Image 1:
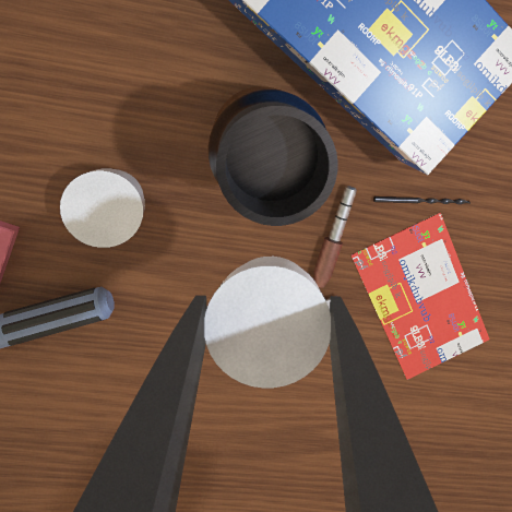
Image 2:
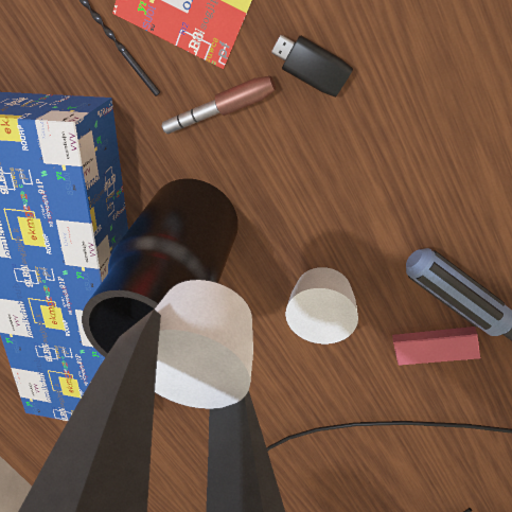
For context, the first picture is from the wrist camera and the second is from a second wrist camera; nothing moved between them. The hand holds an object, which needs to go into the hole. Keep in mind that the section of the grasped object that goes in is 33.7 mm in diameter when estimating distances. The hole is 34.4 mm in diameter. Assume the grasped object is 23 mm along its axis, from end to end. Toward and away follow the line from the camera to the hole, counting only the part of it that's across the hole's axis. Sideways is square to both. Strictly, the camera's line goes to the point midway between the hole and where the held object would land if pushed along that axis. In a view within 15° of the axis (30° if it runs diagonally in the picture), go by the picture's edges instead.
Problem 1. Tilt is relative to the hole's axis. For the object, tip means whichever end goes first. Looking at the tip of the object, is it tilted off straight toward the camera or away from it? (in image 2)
Toward

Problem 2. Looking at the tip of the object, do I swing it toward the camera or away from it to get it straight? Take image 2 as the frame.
Away

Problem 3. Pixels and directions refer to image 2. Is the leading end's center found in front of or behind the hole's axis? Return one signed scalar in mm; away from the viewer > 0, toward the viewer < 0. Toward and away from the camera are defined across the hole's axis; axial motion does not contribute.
-36

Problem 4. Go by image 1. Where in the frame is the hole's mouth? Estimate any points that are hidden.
[278, 167]

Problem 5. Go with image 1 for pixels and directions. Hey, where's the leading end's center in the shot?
[270, 299]

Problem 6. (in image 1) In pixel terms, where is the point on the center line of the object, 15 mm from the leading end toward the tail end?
[268, 317]

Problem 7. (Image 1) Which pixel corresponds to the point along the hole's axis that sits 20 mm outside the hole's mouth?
[284, 179]

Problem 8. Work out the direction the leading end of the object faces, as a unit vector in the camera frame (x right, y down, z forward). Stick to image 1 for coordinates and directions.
[-0.04, -0.13, 0.99]

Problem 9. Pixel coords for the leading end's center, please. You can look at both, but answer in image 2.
[207, 313]

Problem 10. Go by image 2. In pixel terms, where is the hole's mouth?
[131, 333]

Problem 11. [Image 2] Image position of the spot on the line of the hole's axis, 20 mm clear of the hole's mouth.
[109, 371]

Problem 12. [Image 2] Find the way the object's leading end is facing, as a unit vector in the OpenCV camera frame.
[0.22, -0.62, 0.75]

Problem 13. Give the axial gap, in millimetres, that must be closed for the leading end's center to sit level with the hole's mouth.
11 mm

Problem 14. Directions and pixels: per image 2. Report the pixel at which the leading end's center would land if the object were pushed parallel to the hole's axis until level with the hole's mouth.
[215, 291]

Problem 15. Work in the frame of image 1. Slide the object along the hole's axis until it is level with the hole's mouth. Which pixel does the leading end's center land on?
[267, 285]
